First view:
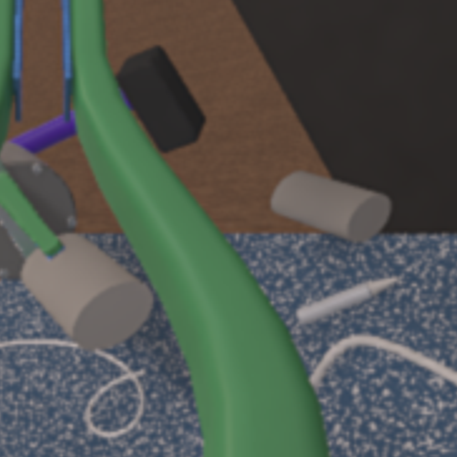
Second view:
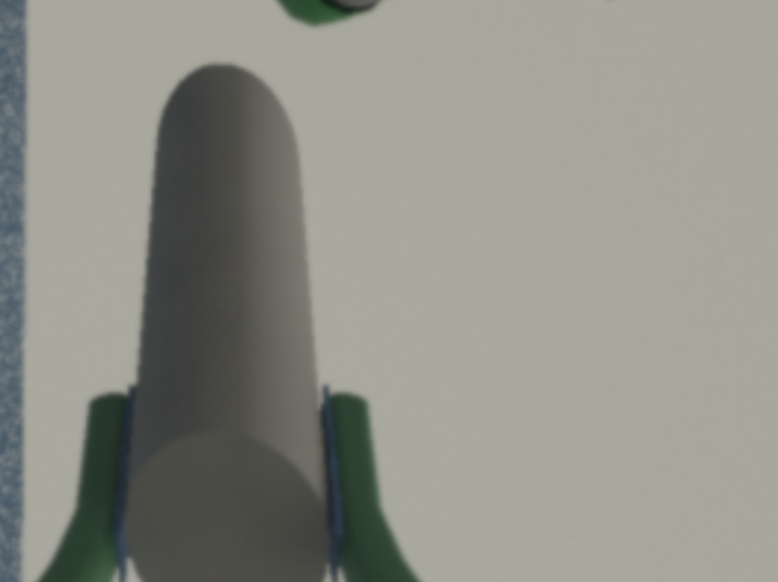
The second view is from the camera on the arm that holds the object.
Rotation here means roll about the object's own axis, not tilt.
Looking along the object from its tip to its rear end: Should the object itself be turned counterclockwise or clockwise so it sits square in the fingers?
Counterclockwise

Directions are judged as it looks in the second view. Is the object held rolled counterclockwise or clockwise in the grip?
Counterclockwise
